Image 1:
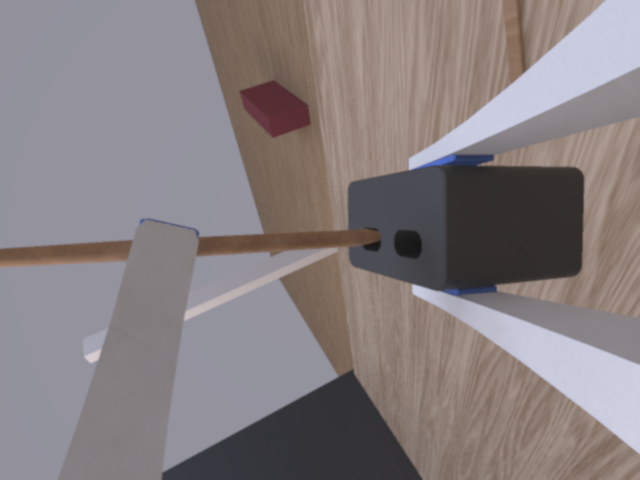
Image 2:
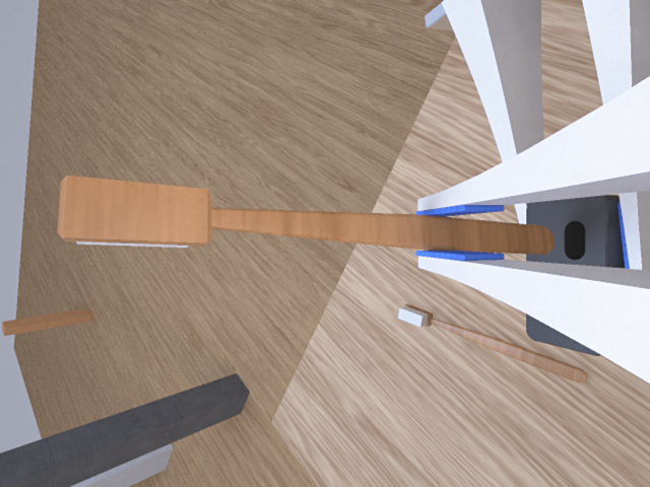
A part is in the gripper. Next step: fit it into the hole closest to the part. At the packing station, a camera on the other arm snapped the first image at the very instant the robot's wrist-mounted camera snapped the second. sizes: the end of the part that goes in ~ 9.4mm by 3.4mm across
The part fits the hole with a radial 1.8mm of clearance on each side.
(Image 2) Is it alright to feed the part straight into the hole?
Not yet. Swing the part's tail end 3.5° down in the image, pivoting on its leading end. Roll it 10.0° clockwise, as seen from its tail end. Shift the part 2 mm towards the camera. Then guide it straight in.
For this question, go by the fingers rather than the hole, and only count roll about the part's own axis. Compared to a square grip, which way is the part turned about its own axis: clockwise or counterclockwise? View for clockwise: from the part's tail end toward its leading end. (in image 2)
Counterclockwise
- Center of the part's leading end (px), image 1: (374, 237)
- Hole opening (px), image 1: (407, 243)
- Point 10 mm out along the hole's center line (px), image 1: (370, 246)
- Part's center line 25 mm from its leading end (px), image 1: (274, 242)
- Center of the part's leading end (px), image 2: (551, 240)
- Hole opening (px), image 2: (574, 240)
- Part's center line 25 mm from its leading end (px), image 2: (497, 237)
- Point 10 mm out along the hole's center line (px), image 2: (555, 241)
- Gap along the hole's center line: 9 mm
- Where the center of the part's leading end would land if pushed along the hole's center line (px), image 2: (568, 240)
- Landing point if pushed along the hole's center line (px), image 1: (407, 235)
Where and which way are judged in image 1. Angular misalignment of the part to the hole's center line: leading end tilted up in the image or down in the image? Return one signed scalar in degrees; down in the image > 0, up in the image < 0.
-0.3
